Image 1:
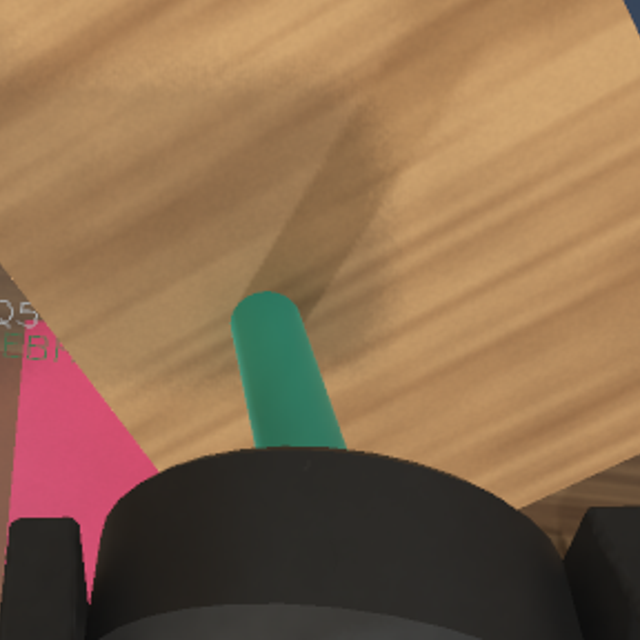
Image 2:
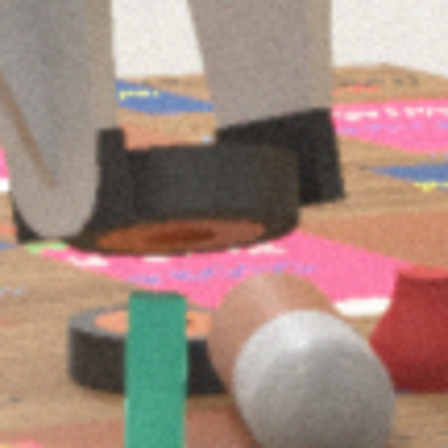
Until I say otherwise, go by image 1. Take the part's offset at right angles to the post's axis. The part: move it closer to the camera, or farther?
Farther
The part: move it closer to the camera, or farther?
Farther
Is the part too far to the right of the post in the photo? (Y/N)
N
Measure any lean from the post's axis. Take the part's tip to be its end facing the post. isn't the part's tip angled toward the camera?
yes
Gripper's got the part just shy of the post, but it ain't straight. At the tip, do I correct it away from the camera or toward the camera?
Away
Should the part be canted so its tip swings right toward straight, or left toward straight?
Left
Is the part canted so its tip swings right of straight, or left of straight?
Right
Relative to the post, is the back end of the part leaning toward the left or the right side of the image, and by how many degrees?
Toward the left side, 13 degrees
